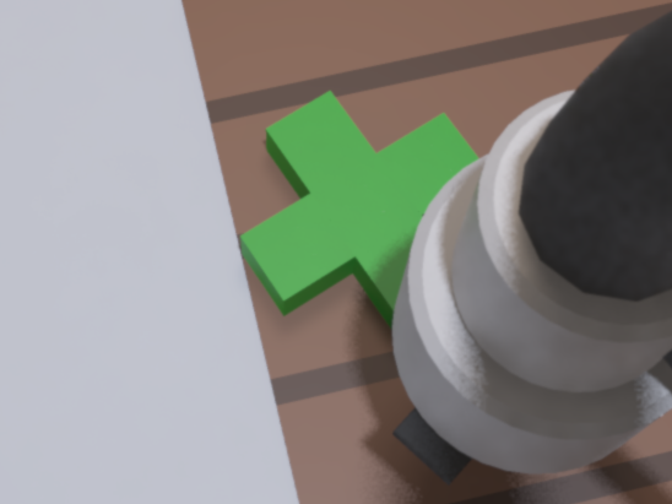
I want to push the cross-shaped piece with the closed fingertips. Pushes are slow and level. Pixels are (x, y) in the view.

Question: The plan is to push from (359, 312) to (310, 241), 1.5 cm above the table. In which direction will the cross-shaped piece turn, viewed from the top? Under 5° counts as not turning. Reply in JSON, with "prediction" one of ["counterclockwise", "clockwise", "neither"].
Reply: {"prediction": "clockwise"}
